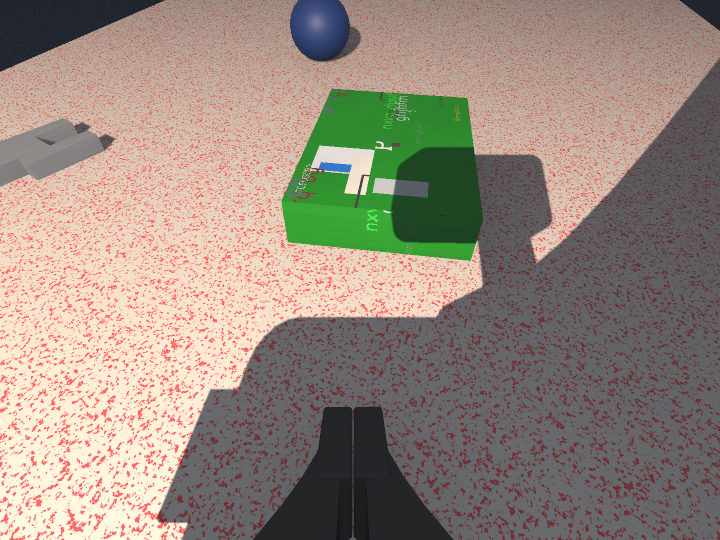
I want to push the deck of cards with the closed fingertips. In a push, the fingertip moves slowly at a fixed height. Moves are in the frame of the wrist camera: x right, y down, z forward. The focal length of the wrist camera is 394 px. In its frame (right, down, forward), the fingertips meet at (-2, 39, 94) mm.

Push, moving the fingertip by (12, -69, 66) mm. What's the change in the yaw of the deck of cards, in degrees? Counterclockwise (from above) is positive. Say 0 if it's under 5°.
0

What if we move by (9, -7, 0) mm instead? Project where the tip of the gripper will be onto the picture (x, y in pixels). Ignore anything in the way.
(390, 403)

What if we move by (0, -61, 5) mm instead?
(353, 181)

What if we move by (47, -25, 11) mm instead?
(528, 320)
